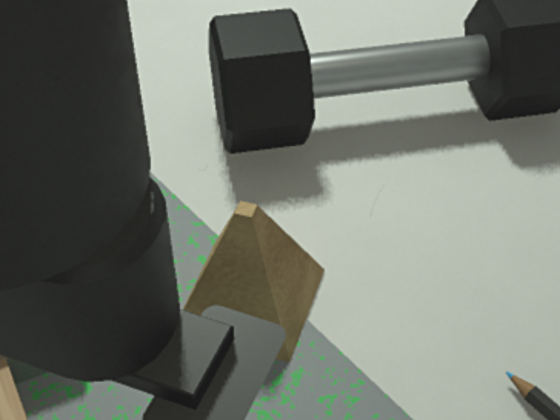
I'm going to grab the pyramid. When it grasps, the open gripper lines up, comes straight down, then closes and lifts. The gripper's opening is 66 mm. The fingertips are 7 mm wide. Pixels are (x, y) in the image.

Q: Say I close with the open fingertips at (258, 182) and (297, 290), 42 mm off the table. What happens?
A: It slips out as the fingers close.
